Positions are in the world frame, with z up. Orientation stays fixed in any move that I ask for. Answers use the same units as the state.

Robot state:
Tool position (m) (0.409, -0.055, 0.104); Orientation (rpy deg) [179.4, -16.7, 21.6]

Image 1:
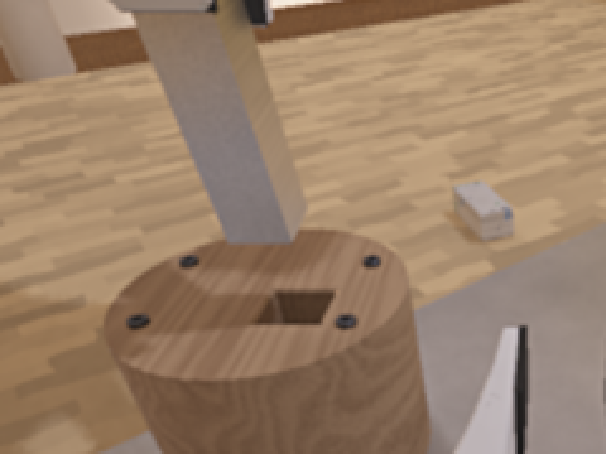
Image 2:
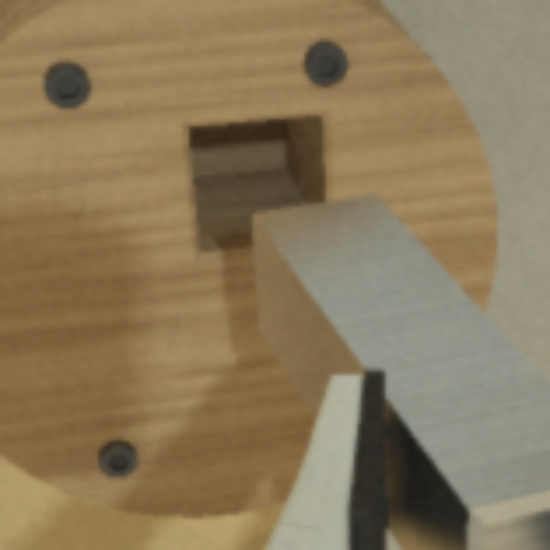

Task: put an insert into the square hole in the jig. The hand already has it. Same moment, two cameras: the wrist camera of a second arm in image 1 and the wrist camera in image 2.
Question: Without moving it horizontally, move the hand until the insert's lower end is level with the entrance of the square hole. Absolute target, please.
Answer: (0.409, -0.055, 0.083)
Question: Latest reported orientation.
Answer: [179.4, -16.7, 21.6]
